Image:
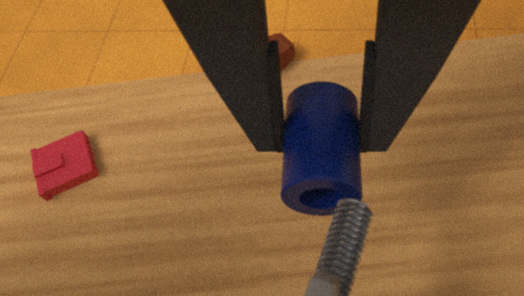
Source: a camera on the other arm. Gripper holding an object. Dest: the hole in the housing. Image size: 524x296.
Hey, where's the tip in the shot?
(356, 207)
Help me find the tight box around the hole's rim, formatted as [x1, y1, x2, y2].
[299, 188, 344, 209]
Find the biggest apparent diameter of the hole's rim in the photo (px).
45 px
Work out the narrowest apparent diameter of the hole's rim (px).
21 px
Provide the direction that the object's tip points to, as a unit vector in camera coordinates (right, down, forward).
[0.30, -0.79, 0.54]
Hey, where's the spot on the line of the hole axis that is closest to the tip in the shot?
(321, 204)
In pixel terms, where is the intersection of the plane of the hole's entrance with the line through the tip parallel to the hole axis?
(355, 202)
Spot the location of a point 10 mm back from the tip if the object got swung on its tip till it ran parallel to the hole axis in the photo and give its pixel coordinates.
(358, 255)
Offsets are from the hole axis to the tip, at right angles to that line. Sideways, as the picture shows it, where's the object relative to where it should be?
Too far right
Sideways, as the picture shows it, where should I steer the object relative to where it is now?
Further left
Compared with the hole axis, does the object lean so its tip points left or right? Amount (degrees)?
right, 17.5 deg
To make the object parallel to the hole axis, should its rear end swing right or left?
right
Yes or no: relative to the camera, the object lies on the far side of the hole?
Yes
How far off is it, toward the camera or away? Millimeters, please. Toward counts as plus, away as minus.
-1.7 mm
